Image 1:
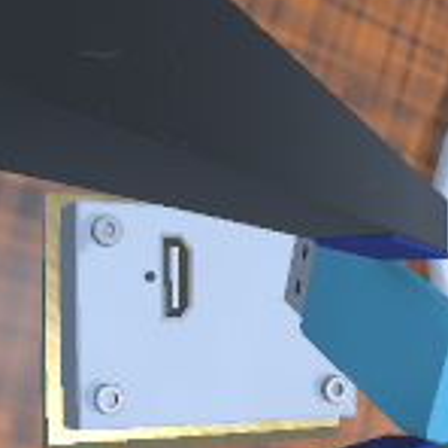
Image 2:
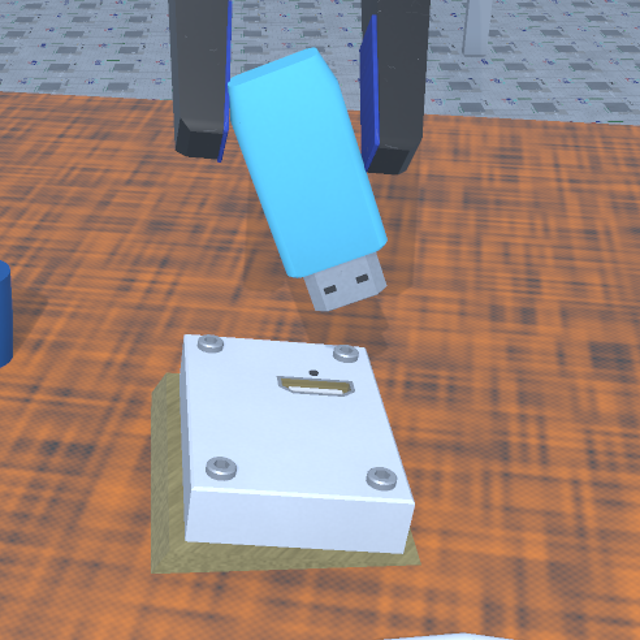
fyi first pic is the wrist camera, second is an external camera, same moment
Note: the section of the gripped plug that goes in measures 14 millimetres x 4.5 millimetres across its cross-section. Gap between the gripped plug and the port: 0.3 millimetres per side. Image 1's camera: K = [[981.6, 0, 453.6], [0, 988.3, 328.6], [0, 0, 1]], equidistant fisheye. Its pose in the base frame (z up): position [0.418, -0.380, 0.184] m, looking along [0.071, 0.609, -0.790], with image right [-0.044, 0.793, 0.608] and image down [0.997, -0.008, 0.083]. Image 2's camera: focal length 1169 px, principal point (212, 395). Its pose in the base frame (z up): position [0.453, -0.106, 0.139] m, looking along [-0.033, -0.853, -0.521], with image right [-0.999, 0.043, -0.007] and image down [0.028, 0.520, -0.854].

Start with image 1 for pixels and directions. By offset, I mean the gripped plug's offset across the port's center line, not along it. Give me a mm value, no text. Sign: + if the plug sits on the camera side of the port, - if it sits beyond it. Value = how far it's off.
-12.0
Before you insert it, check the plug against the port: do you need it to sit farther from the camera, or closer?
Closer
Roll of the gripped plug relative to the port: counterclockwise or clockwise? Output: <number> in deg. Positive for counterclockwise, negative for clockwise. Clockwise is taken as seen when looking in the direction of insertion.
0.2
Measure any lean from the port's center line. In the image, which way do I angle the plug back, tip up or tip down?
Tip down
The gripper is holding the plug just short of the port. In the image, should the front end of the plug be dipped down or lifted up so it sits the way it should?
down
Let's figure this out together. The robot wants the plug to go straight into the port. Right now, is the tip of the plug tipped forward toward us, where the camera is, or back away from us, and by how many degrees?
Back away from us, 6.1 degrees.
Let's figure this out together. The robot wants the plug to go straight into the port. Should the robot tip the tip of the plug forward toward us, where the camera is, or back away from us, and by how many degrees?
Forward toward us, 6.1 degrees.
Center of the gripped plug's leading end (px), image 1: (302, 260)
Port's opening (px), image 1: (176, 277)
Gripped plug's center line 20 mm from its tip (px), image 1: (359, 309)
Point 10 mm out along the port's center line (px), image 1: (197, 273)
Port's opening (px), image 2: (316, 386)
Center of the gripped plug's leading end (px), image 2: (351, 298)
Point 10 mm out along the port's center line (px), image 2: (323, 344)
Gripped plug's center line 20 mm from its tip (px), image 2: (318, 204)
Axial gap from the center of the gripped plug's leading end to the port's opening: 26.6 mm
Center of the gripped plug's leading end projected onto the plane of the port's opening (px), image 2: (328, 418)
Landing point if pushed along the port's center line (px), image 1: (235, 273)
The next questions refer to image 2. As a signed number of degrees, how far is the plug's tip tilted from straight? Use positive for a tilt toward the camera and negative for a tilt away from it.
-5.4°
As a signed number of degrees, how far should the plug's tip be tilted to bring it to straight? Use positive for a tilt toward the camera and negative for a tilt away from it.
+5.4°
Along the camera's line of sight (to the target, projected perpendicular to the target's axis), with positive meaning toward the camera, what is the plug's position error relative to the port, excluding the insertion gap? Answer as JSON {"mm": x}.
{"mm": 11.5}
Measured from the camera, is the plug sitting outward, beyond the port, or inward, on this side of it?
Inward
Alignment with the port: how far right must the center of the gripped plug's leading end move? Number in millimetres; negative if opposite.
-3.5
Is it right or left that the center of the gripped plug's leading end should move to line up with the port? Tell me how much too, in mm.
3.5 mm left
